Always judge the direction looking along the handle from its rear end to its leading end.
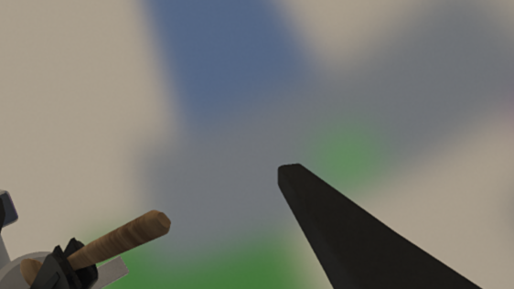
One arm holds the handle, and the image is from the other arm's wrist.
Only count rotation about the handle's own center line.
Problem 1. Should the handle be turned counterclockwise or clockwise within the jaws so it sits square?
Counterclockwise

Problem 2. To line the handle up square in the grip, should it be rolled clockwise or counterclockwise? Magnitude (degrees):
17 degrees counterclockwise
